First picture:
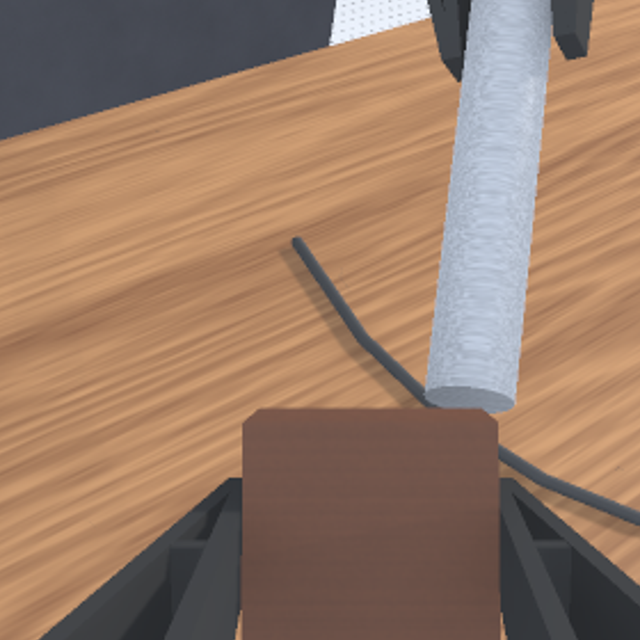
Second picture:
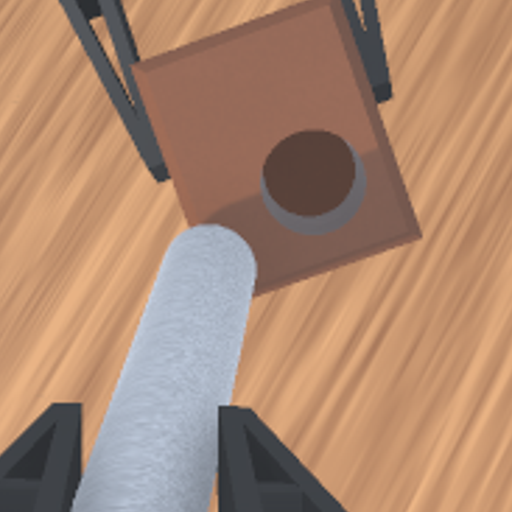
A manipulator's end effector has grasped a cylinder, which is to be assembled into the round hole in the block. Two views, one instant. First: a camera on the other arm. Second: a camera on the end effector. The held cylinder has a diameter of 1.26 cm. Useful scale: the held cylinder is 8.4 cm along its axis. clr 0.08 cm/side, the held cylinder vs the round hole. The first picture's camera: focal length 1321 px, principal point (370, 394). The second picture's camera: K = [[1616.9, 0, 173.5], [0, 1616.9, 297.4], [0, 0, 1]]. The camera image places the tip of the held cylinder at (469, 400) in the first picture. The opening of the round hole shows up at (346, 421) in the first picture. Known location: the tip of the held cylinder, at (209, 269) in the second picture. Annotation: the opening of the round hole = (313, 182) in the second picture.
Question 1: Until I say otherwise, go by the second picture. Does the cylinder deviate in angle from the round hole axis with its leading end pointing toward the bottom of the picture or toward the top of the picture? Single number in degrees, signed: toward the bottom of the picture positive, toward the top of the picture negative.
-13
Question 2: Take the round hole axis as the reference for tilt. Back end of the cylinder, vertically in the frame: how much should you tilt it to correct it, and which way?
13°, up
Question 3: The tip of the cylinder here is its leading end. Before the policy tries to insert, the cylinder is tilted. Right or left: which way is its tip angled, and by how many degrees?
Right, 3 degrees
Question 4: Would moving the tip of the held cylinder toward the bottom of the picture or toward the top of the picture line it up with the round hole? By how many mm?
11.6 mm up
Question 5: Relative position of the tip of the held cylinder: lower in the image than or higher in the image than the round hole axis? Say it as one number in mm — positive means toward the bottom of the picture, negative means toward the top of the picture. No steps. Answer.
11.6
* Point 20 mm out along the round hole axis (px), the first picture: (346, 274)
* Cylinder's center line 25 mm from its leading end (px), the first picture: (487, 235)
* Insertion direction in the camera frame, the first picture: [0.00, 1.00, -0.09]
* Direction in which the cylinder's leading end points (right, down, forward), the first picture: [-0.13, 0.95, -0.28]
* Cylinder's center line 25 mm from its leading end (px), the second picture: (190, 337)
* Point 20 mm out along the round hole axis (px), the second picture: (316, 191)
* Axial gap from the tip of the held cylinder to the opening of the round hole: 3.4 mm
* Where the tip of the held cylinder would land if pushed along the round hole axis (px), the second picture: (210, 266)
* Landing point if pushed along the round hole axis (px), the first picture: (469, 424)
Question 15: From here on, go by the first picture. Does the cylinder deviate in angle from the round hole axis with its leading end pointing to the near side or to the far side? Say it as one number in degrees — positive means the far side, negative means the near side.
-12
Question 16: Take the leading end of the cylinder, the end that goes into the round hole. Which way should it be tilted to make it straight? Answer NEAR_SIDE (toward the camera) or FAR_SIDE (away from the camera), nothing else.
FAR_SIDE
